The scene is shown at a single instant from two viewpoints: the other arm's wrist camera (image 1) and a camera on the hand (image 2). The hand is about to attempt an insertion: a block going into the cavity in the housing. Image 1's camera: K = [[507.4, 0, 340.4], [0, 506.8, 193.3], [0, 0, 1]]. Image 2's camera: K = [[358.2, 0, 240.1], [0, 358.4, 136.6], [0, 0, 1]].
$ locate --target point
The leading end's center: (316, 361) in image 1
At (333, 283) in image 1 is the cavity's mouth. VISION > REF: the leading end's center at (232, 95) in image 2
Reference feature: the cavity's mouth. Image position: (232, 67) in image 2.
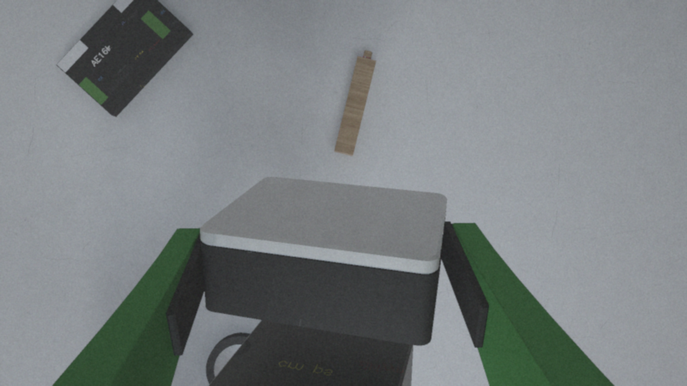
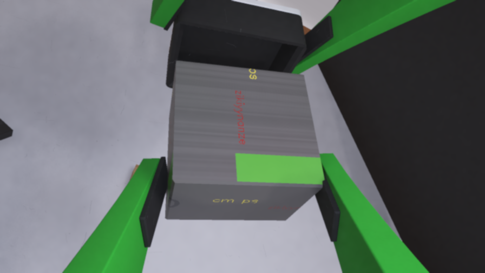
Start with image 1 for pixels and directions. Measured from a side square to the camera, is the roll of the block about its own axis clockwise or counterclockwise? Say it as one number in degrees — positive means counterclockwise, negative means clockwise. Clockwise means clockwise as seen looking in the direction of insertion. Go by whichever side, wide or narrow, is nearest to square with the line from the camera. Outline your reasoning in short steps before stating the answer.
Across its leading end, its midline runs from (240, 347) to (400, 376)
Square to the camera, that would run from (231, 364) to (400, 358)
So it's rolled about 19° counterclockwise
So: 19
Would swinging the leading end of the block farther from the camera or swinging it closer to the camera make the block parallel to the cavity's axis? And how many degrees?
2° closer
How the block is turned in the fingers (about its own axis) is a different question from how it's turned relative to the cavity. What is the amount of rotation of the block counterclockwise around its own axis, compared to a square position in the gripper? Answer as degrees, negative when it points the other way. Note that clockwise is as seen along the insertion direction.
-14
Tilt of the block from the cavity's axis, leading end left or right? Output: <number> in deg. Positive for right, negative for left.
-1
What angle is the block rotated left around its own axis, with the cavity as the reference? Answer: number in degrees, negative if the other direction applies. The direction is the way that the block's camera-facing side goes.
2
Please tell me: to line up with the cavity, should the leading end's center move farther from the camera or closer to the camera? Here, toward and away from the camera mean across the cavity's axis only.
Farther
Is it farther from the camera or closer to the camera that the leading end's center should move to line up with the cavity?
Farther
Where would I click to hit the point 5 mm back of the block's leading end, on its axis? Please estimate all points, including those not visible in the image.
(317, 375)
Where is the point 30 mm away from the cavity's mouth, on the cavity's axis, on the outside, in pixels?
(331, 365)
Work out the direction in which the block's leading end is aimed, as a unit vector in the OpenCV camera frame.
[0.00, -0.95, -0.30]
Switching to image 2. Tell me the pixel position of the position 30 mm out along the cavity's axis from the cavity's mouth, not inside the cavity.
(233, 118)
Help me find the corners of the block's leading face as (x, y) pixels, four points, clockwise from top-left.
(178, 60), (300, 74), (272, 122), (171, 114)
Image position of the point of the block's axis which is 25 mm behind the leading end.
(235, 144)
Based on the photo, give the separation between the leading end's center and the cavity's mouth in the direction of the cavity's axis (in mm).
23.1
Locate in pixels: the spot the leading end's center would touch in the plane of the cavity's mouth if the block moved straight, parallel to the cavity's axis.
(231, 56)
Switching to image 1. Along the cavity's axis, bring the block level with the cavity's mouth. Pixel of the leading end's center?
(317, 294)
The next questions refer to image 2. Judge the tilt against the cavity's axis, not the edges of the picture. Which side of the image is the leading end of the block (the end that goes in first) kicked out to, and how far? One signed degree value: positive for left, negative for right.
2°
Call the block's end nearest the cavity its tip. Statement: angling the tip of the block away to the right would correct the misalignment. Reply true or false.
true
